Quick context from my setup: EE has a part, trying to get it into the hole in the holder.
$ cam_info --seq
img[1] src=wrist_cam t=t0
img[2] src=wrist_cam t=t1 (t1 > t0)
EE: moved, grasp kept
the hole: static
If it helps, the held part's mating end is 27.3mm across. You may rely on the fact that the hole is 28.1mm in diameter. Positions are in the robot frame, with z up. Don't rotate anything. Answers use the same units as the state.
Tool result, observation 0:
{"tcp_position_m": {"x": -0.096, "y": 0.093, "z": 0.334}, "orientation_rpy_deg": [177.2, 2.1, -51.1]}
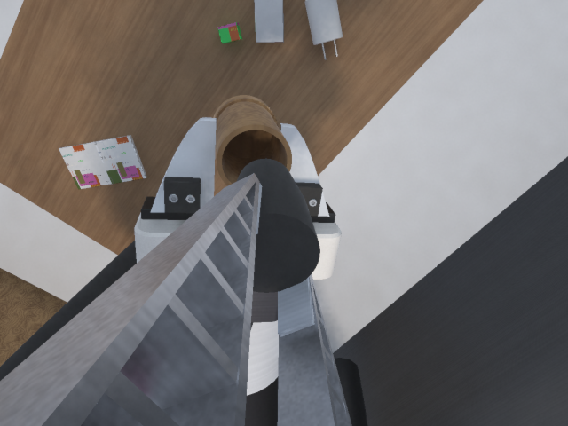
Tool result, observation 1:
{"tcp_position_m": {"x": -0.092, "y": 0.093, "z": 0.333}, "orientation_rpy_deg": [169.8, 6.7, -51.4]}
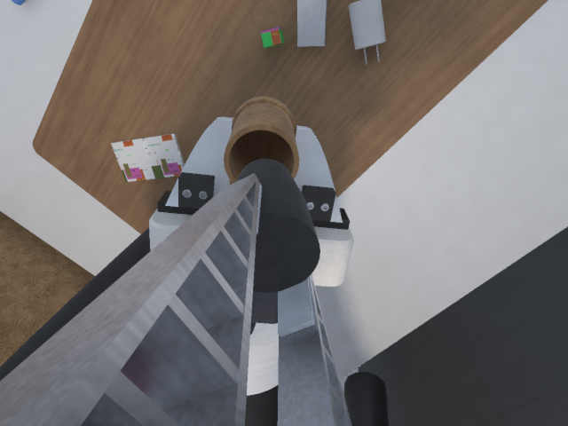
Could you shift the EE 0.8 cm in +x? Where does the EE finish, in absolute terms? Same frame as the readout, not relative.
{"x": -0.084, "y": 0.093, "z": 0.333}

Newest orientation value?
[169.8, 6.7, -51.4]
